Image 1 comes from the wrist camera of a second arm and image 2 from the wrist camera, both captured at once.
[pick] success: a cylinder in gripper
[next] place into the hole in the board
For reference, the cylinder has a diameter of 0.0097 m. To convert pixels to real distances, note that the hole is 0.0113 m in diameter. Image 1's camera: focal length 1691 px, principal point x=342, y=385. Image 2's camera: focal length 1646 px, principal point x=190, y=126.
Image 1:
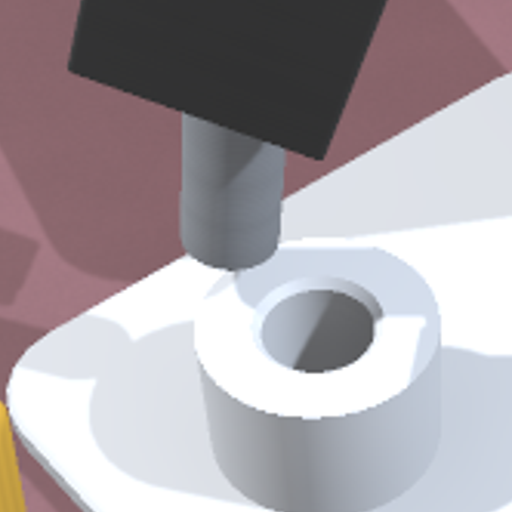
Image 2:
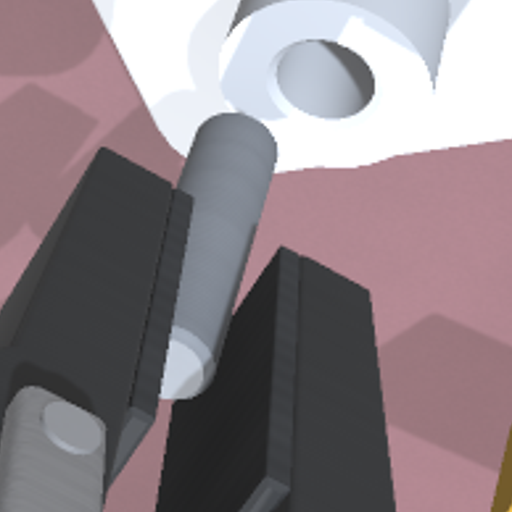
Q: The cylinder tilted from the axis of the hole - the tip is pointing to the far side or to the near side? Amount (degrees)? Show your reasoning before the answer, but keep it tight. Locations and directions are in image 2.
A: If it were straight, the cylinder would be seen about 43° from end-on
It's seen about 36° from end-on
Its rear end leans 43 - 36 = 7° to the near side, so its tip points to the far side
So: Far side, 7 deg
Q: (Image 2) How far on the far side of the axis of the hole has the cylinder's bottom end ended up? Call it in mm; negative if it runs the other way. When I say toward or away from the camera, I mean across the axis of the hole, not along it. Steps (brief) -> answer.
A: Image 2: tip at x=237, y=143, hole at x=323, y=86
Image 1: tip at x=230, y=242, hole at x=317, y=323
Let g be the gap along the axis, d the offset away from image 2's camera, and s the offset to the right in image 2
s ≈ -7.3 mm
In image 2 it looks 9.0 mm out along the axis: 0.65 g + 0.76 d + 0.02 s = 9.0
In image 1 it looks -7.9 mm across the axis (right is positive): -1.0 d + 0.02 s = -7.9
Solving: g = 5.0 mm, d = 7.8 mm
So: 7.8
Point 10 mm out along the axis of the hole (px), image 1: x=311, y=249
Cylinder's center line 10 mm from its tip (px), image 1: x=232, y=165
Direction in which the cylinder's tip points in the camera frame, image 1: [-0.08, 0.67, 0.74]
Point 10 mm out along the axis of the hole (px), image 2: x=307, y=143
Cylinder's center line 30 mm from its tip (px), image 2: x=181, y=313
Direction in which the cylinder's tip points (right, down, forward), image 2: [0.21, -0.55, 0.81]
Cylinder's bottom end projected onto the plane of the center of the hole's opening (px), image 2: x=246, y=116
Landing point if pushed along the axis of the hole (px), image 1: x=234, y=278
